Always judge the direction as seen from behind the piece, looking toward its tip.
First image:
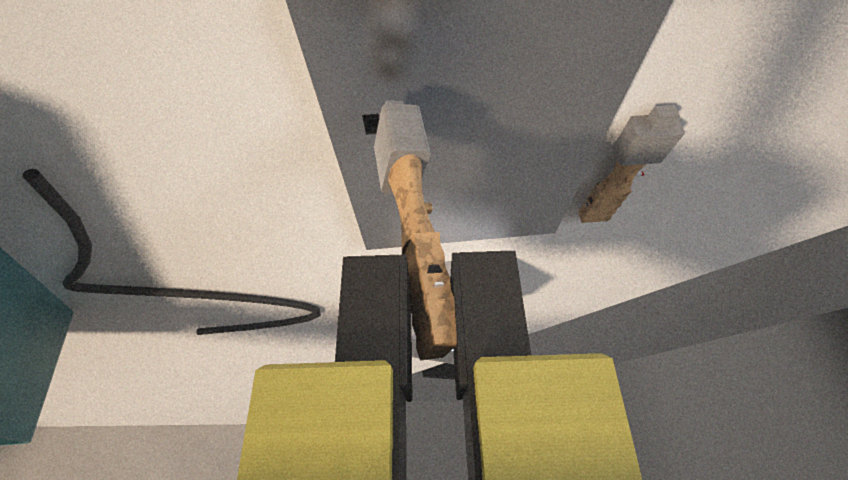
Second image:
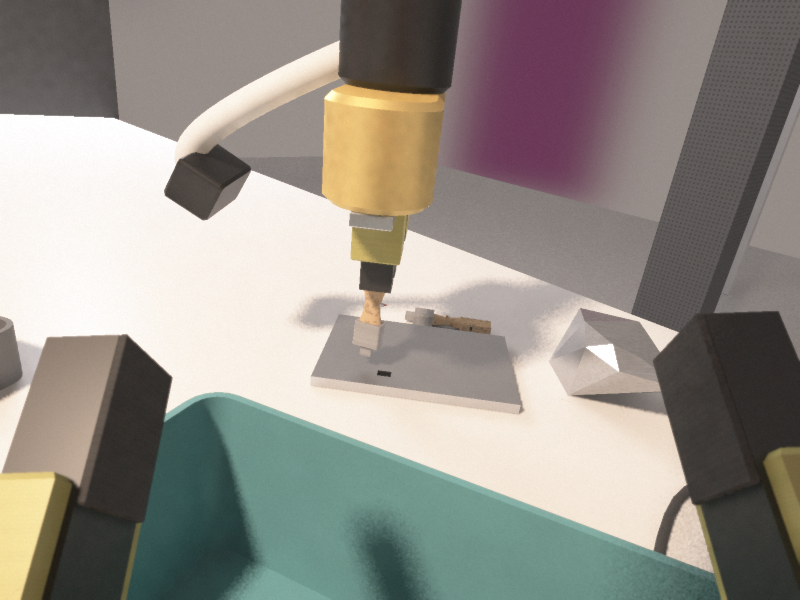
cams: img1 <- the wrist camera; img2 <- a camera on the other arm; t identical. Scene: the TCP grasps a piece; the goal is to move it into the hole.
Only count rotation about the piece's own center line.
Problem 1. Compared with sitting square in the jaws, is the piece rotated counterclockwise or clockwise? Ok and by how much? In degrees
clockwise, 15°
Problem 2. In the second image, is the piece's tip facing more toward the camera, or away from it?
away
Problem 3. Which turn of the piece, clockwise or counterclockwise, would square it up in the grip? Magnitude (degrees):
counterclockwise, 15°
